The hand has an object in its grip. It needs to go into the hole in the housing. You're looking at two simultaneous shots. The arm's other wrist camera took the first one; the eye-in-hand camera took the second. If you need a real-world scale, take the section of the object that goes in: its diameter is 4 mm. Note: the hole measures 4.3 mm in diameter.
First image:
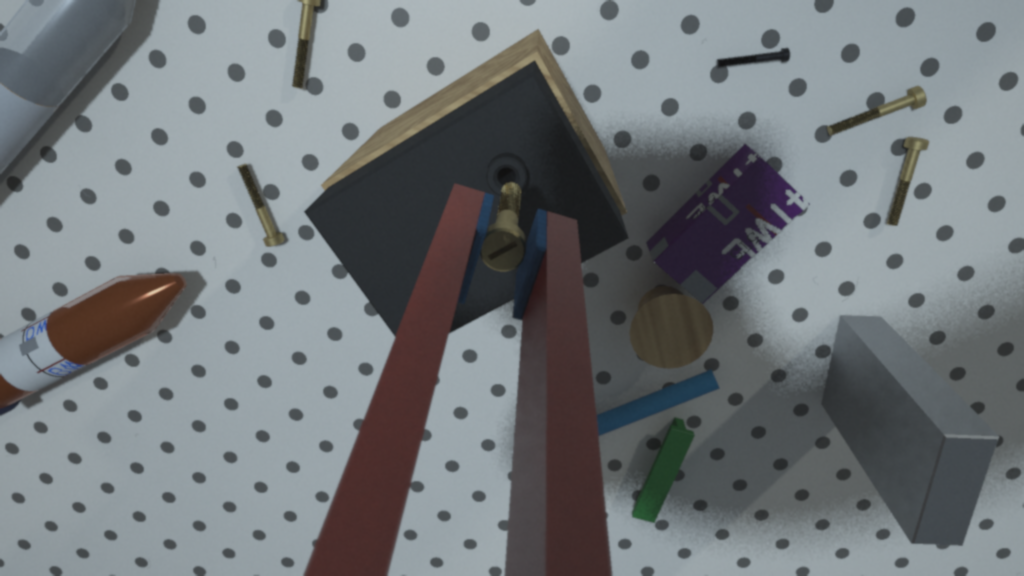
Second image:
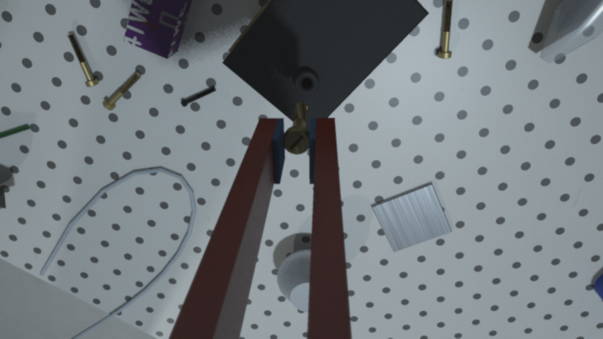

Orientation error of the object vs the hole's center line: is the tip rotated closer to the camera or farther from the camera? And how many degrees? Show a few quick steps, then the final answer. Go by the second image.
If it were straight, the object would be seen about 19° from end-on
It's seen about 18° from end-on
Its back end leans 19 - 18 = 1° closer to the camera, so its tip points farther from the camera
Answer: farther, 1°

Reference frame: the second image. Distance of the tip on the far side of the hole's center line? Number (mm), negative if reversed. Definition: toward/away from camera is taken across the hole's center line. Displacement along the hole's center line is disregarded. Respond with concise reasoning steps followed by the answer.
The second image: tip at (301, 107), hole at (306, 83)
The first image: tip at (511, 191), hole at (506, 177)
Let g be the gap along the axis, d the offset away from the second image's camera, and s the offset to the right in the second image
s ≈ -0.8 mm
In the second image it looks 7.9 mm out along the axis: 0.28 g + 0.96 d + 0.01 s = 7.9
In the first image it looks 2.5 mm out along the axis: 0.26 g - 0.94 d - 0.24 s = 2.5
Solving: g = 18.8 mm, d = 2.7 mm
Answer: 2.7

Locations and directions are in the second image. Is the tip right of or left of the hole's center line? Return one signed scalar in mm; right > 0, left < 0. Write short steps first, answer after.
Tip at (301, 107), hole at (306, 83)
Gap along the axis ≈ 19.0 mm
Pushed straight in, it lands at (303, 90)
Its miss has a component of 2.2 px left
Scale that way ≈ 2.67 px/mm
Offset = 2.2 / 2.67 = 0.8 mm
Answer: -0.8

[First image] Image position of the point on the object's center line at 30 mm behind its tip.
(503, 246)

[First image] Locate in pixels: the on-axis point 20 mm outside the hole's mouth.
(502, 203)

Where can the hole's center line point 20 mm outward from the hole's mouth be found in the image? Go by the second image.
(304, 100)

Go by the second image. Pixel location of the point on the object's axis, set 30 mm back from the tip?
(296, 140)

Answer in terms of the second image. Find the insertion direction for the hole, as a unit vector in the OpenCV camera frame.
[0.04, -0.46, 0.89]

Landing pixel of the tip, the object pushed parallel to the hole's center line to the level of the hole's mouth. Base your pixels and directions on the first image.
(514, 168)

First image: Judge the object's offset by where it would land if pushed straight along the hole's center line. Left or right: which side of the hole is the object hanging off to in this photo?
right
